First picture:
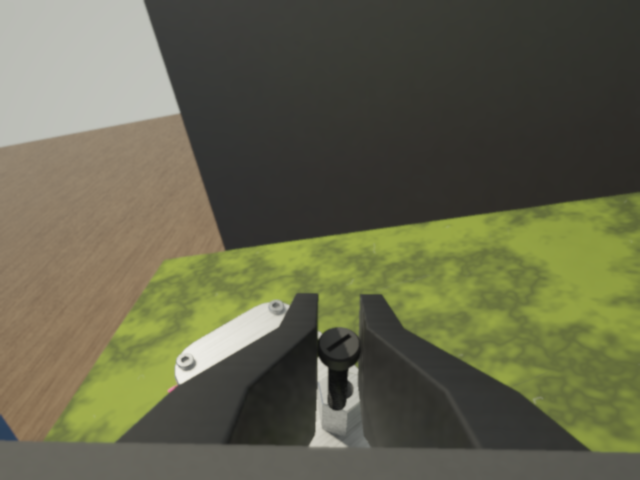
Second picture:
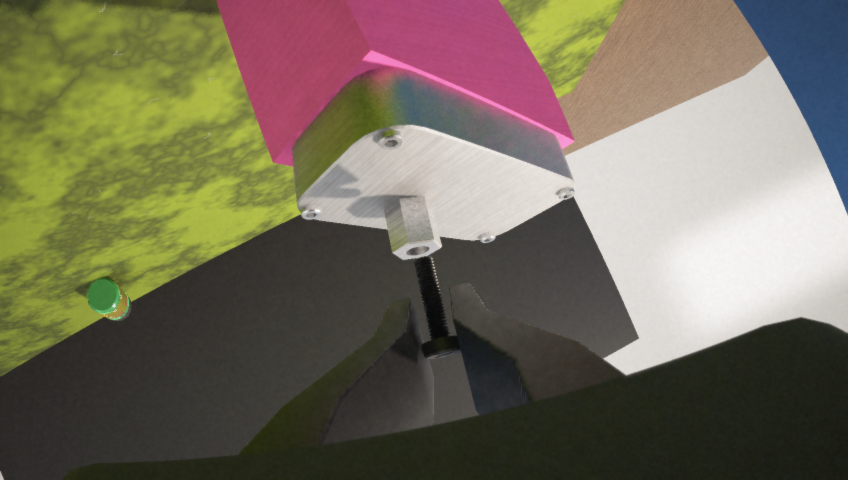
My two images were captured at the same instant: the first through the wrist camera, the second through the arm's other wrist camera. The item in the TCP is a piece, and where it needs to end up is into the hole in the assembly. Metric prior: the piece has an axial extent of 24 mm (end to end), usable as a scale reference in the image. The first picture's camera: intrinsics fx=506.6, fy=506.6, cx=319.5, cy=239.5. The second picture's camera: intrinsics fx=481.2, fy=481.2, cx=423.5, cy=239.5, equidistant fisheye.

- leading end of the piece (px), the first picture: (336, 402)
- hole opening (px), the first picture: (341, 389)
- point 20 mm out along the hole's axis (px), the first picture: (344, 343)
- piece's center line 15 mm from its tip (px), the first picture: (338, 367)
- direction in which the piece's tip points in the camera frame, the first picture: [0.00, 0.75, 0.66]
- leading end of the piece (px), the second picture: (423, 259)
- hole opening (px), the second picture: (417, 250)
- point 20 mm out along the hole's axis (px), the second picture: (433, 323)
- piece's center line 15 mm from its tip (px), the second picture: (435, 317)
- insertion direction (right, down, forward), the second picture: [-0.20, -0.91, 0.35]
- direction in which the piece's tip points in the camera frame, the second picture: [-0.20, -0.91, 0.35]
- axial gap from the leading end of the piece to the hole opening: 5.0 mm
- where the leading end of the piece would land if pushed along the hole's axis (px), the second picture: (419, 241)
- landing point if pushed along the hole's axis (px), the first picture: (336, 412)
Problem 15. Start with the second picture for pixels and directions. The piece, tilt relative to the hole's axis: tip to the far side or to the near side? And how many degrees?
0°
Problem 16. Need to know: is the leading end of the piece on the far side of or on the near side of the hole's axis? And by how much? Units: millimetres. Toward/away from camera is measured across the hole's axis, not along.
7.1 mm to the near side
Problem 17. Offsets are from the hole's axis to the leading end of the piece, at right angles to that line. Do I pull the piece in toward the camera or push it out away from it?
Push it out away from the camera, 7.1 mm.
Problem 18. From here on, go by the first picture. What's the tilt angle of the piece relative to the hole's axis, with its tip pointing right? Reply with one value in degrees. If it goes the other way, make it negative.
0
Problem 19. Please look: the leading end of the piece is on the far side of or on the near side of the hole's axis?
near side
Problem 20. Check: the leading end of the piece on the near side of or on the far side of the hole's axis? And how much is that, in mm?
7.0 mm to the near side
